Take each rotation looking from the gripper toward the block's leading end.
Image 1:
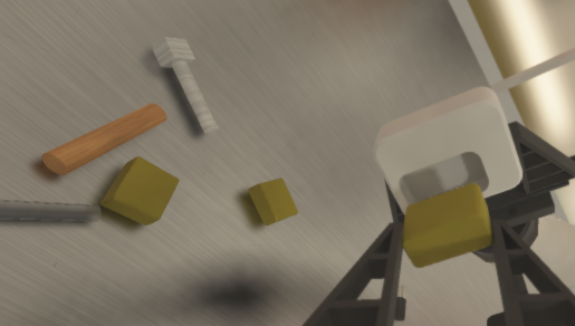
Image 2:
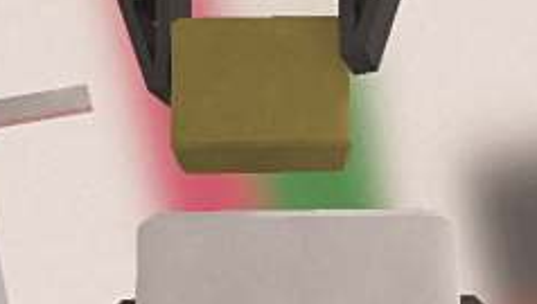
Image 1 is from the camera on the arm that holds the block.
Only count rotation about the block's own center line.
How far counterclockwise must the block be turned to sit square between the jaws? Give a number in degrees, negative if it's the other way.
-20

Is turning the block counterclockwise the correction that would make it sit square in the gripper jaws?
No
